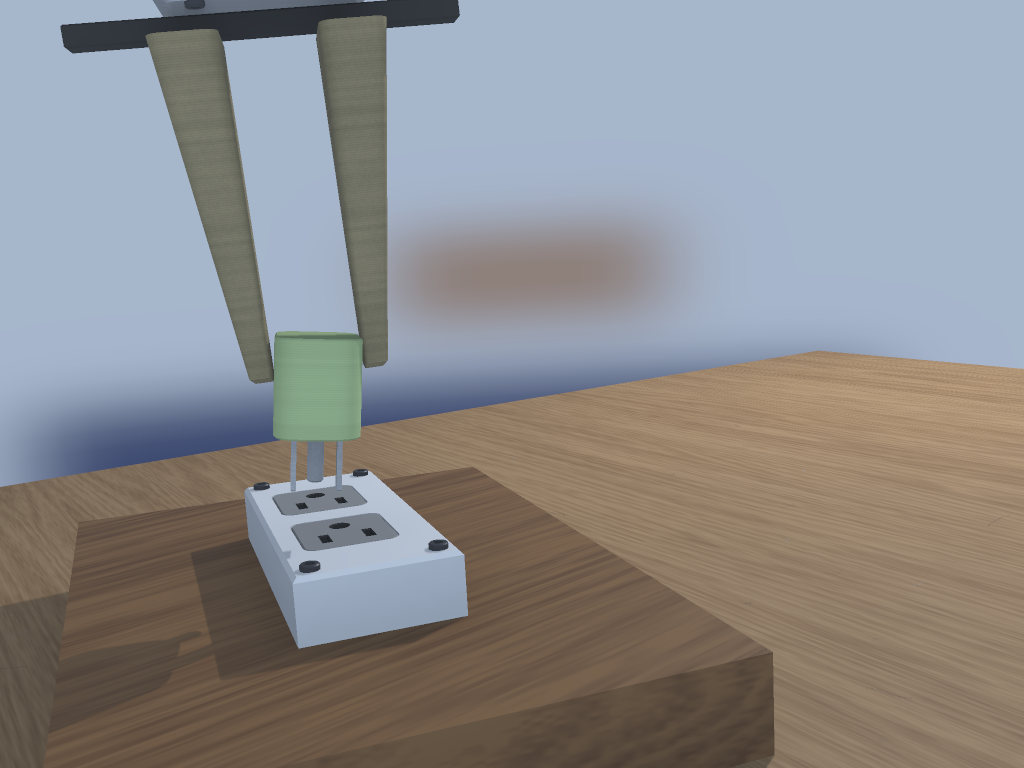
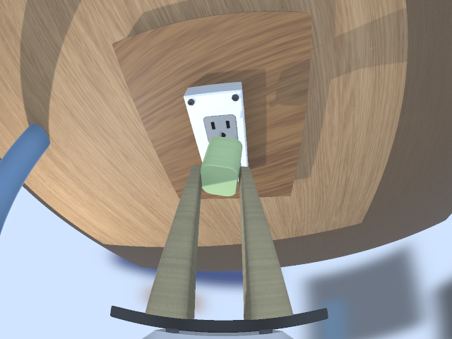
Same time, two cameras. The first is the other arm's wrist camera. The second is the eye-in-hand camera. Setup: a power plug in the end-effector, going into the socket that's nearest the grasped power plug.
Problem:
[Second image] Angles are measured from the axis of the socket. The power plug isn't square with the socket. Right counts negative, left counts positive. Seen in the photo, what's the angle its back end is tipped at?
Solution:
6°
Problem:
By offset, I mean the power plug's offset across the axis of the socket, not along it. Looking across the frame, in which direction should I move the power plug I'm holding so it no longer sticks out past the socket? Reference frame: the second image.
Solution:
To the left.
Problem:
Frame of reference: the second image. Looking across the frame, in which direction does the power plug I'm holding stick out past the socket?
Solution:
To the right.
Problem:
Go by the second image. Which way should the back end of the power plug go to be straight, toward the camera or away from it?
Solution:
Toward the camera, by 2°.
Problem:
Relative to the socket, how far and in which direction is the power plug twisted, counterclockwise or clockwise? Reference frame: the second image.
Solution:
It's twisted 9° clockwise.
